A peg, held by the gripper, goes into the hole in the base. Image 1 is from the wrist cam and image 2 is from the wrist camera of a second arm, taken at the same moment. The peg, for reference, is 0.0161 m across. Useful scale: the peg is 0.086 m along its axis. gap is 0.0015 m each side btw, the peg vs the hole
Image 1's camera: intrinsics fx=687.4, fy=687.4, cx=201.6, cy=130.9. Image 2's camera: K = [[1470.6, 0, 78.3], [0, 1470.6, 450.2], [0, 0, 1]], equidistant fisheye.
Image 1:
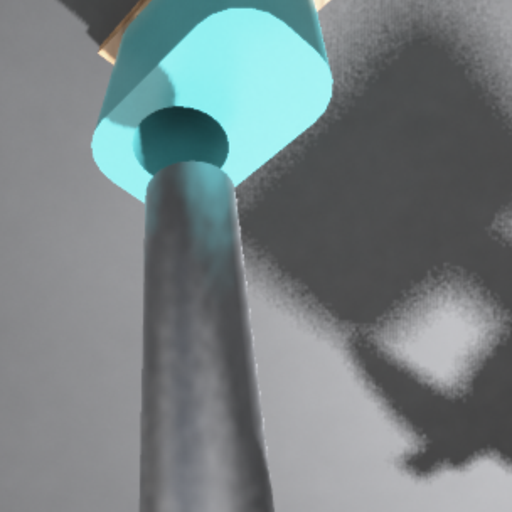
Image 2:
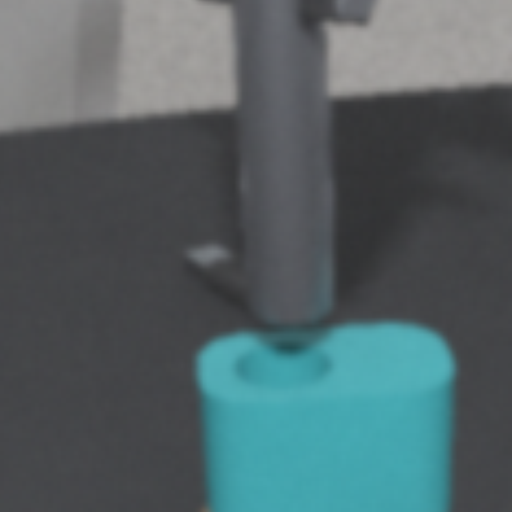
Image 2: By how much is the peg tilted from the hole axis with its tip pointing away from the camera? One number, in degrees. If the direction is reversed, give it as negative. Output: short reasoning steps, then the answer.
If it were straight, the peg would be seen about 65° from end-on
It's seen about 58° from end-on
Its rear end leans 65 - 58 = 7° nearer to the camera, so its tip points further from the camera
Answer: +7
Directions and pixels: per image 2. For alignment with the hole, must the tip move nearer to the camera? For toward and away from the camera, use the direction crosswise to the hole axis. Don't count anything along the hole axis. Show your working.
Image 2: tip at (290, 307), hole at (283, 365)
Image 1: tip at (190, 189), hole at (180, 146)
Let g be the gap along the axis, d the offset away from image 2's camera, and s the offset to the right in image 2
s ≈ 1.9 mm
In image 2 it looks 10.8 mm out along the axis: 0.89 g + 0.45 d = 10.8
In image 1 it looks 7.4 mm out along the axis: 0.6 g - 0.52 d - 0.61 s = 7.4
Solving: g = 12.9 mm, d = -1.6 mm
Answer: no
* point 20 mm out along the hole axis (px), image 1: (173, 215)
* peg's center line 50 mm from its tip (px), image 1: (204, 472)
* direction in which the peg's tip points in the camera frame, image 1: [-0.05, -0.64, 0.77]
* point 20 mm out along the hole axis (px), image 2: (279, 269)
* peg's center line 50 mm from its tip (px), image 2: (280, 57)
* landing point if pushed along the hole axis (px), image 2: (293, 369)
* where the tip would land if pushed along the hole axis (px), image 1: (193, 146)
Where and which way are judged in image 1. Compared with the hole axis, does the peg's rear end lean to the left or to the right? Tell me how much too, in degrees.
right, 5 degrees
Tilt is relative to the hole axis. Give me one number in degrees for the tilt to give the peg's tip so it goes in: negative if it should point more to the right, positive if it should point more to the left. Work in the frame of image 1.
-5°
